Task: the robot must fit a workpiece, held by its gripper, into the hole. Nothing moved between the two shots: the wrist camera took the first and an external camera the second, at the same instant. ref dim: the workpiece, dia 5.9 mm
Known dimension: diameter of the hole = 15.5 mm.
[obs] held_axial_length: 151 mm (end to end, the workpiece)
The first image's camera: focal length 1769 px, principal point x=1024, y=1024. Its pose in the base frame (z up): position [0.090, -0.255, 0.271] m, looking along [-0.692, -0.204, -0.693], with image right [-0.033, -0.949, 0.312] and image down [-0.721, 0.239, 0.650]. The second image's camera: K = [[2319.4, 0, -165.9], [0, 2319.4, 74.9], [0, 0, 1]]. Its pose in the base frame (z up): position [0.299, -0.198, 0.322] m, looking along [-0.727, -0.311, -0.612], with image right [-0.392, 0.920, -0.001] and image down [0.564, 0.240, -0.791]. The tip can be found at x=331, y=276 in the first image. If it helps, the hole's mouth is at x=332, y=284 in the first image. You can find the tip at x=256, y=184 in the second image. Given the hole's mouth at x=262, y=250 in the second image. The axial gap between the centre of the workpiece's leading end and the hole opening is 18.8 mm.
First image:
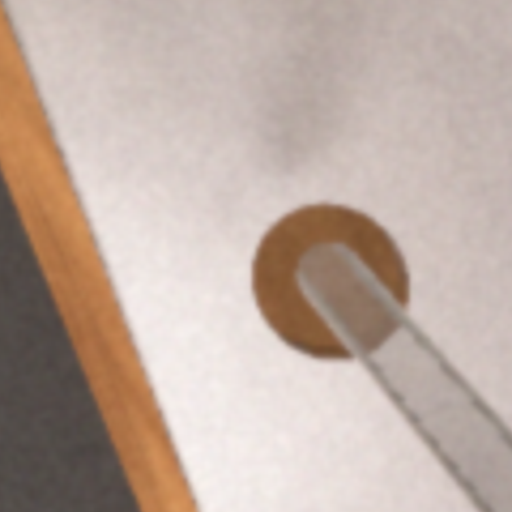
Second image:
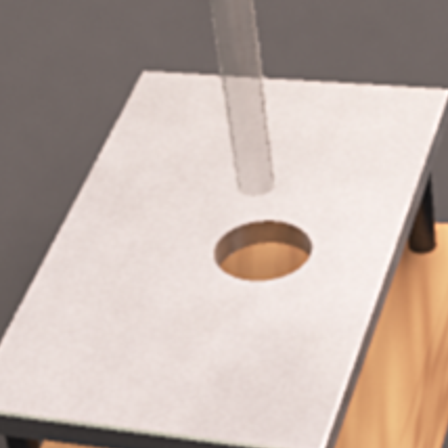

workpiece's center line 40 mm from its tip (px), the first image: x=468, y=439
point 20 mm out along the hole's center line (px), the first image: x=389, y=351
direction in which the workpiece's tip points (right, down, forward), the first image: [-0.51, -0.58, 0.63]
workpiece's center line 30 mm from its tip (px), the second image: x=233, y=17
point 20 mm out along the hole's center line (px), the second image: x=248, y=147
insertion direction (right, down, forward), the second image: [0.20, 0.82, 0.53]
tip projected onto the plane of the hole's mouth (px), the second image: x=269, y=281
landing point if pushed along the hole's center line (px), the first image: x=279, y=216
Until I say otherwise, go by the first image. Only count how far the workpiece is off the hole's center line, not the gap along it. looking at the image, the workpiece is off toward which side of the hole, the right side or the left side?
the left side
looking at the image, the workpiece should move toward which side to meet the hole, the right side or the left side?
the right side
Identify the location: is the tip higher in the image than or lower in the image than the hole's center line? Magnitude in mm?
higher, 7.2 mm
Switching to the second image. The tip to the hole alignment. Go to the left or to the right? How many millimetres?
left, 0.4 mm
